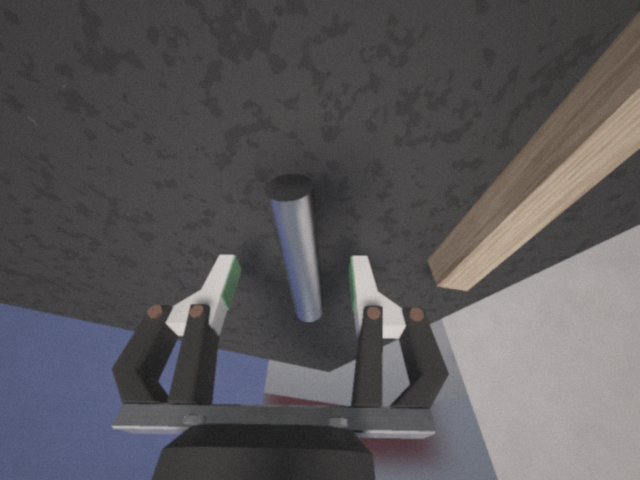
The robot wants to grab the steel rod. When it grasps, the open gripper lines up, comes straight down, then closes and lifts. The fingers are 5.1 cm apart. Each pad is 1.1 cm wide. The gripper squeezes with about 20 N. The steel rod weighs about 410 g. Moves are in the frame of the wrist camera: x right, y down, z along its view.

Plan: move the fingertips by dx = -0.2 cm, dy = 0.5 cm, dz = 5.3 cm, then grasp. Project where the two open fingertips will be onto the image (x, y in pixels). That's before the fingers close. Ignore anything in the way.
(260, 263) and (336, 263)

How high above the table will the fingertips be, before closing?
0.9 cm

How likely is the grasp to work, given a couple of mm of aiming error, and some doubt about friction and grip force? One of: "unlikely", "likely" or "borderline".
likely
